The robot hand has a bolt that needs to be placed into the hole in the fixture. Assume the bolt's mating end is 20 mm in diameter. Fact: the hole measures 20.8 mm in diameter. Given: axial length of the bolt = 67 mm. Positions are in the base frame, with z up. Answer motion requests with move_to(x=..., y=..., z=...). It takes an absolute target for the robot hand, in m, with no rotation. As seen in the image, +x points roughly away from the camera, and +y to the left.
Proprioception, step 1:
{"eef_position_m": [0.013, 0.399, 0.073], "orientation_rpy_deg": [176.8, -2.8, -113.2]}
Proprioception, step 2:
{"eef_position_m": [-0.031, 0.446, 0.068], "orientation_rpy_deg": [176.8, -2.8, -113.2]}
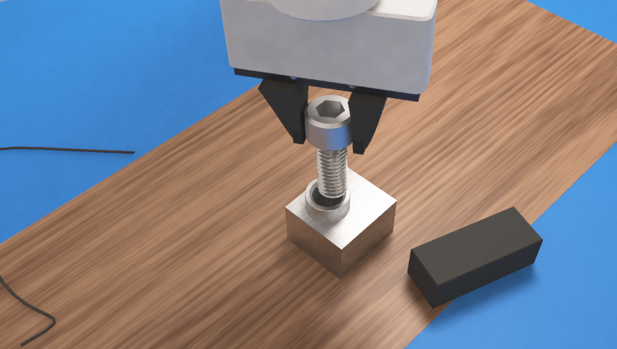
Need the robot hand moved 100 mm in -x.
move_to(x=-0.131, y=0.446, z=0.068)
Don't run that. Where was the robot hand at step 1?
[0.013, 0.399, 0.073]
